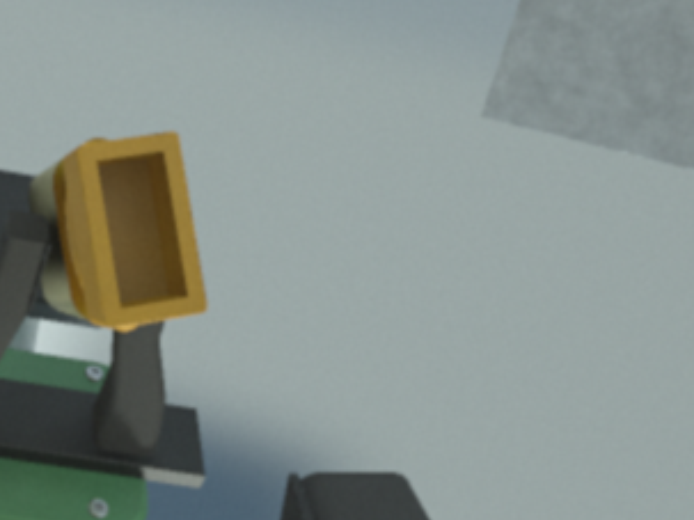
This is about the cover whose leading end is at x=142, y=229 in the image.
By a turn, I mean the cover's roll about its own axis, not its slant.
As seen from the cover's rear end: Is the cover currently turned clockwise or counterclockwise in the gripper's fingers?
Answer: Clockwise
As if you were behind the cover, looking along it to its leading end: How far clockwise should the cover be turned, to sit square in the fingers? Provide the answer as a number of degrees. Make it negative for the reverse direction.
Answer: -18.5
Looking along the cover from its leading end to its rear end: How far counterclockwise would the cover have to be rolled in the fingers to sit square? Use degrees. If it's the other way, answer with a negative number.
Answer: -18.5
